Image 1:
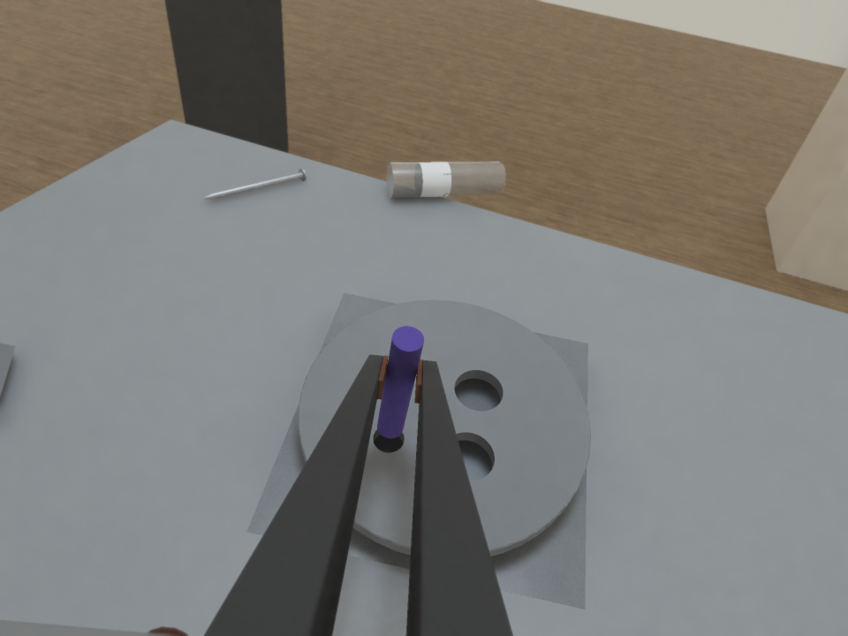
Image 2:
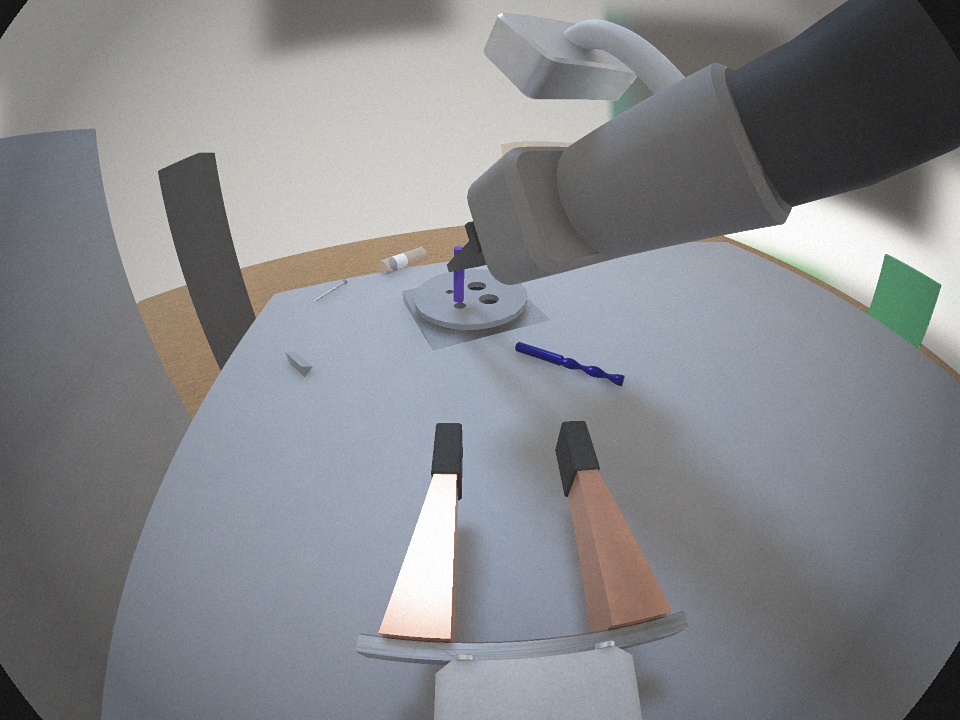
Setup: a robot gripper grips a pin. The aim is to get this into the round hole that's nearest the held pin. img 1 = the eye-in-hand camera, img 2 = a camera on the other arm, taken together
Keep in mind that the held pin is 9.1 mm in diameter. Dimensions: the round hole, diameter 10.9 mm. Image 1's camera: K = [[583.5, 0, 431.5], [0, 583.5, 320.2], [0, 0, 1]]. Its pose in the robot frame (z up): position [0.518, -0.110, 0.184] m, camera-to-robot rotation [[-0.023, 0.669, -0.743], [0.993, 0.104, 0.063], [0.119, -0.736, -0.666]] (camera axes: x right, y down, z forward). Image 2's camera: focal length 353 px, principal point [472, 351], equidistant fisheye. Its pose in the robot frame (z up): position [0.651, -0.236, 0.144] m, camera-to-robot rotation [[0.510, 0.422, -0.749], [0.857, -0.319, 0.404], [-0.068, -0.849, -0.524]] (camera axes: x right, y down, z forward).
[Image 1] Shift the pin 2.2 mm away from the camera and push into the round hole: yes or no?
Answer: No. That move goes the wrong way. Swing the pin's back end 3° left, pivoting on its tip. Shift the pin 2.2 mm toward the camera. Then guide it straight in.
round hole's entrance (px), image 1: [388, 438]
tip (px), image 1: [390, 426]
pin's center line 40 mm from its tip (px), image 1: [404, 357]
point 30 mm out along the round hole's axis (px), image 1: [392, 390]
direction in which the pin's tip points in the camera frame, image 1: [-0.16, 0.64, 0.75]
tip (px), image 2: [458, 300]
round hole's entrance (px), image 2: [459, 305]
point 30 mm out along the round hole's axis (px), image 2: [458, 275]
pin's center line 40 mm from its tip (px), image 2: [459, 258]
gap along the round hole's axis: 4.3 mm
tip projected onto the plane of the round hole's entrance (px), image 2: [458, 304]
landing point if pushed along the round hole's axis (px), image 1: [389, 432]
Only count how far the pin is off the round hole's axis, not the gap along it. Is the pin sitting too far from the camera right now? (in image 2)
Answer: Yes
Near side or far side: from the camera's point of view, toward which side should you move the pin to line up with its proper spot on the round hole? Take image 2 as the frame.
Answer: Near side
